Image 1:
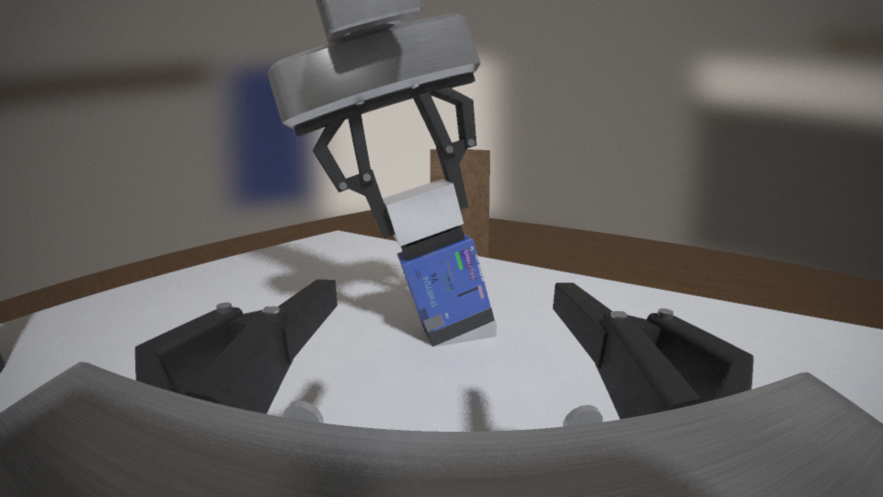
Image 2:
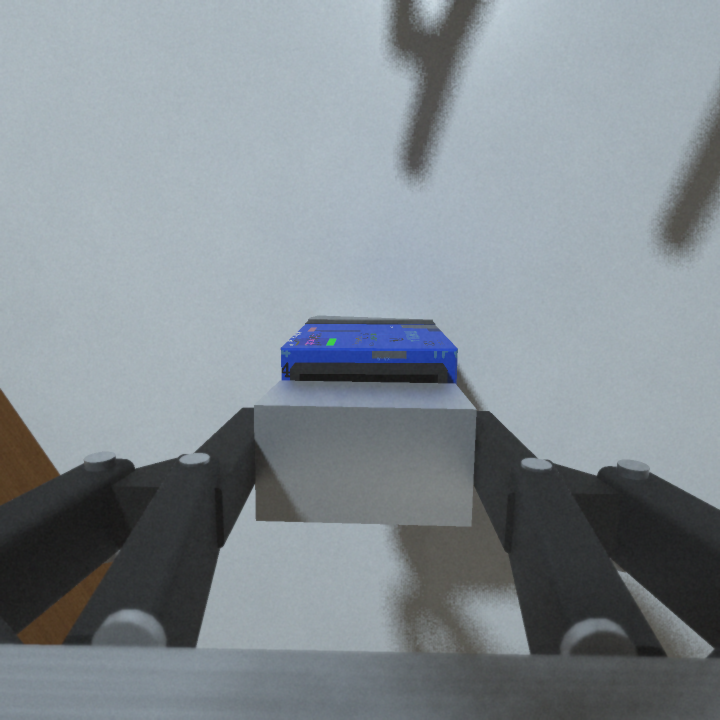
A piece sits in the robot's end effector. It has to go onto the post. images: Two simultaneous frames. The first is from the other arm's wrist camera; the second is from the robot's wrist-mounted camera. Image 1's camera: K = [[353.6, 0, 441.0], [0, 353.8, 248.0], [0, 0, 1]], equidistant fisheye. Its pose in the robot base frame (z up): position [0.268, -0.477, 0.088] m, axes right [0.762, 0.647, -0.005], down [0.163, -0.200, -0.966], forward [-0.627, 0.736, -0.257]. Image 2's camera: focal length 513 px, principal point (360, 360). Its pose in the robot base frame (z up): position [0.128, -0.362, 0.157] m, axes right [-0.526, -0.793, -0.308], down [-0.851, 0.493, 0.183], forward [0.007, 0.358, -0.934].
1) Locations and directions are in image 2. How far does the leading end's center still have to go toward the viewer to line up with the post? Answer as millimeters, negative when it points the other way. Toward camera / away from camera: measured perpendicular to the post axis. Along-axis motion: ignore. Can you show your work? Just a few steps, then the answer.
Image 2: leading end at (366, 428), post at (368, 408)
Image 1: leading end at (427, 230), post at (429, 234)
Let g be the gap along the axis, d the offset away from image 2's camera, and s the offset to the right in image 2
s ≈ -0.3 mm
In image 2 it looks 5.2 mm out along the axis: 0.28 g + 0.96 d = 5.2
In image 1 it looks 2.9 mm out along the axis: 0.96 g + 0.27 d - 0.04 s = 2.9
Solving: g = 1.6 mm, d = 4.9 mm
Answer: 4.9
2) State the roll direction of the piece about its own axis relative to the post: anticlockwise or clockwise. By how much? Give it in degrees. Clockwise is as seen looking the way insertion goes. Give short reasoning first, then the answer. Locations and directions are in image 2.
Across its leading end, its midline runs from (280, 427) to (453, 430)
Matched to the post, that would run from (280, 427) to (453, 429)
So it's rolled about 1° clockwise
Answer: 1° clockwise
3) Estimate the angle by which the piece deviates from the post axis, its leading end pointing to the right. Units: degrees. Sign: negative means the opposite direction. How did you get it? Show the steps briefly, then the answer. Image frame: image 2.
Leading end at (366, 428)
20 mm back along its center line: (364, 454)
If it were straight, that would be at (365, 459)
The difference has a component of 1.0 px to the left
At about 4.72 px/mm, that's 1.0 / 4.72 = 0.2 mm
Its back end leans asin(0.2 / 20) = 1° that way, so its leading end points to the right
Answer: 1
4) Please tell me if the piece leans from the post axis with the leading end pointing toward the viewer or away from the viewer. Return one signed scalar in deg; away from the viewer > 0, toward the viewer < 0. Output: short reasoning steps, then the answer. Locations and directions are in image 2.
Leading end at (366, 428)
20 mm back along its center line: (364, 454)
If it were straight, that would be at (365, 459)
The difference has a component of 4.9 px toward the viewer
At about 4.46 px/mm, that's 4.9 / 4.46 = 1.1 mm
Its back end leans asin(1.1 / 20) = 3° that way, so its leading end points away from the viewer
Answer: 3
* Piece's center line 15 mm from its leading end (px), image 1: (421, 209)
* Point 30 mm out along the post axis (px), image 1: (415, 190)
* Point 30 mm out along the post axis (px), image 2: (367, 451)
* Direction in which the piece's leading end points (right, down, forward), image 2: [0.03, -0.14, 0.99]
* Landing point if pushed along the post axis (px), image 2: (366, 426)
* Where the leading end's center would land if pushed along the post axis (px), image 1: (428, 232)
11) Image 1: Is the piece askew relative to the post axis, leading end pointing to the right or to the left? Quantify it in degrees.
1° left
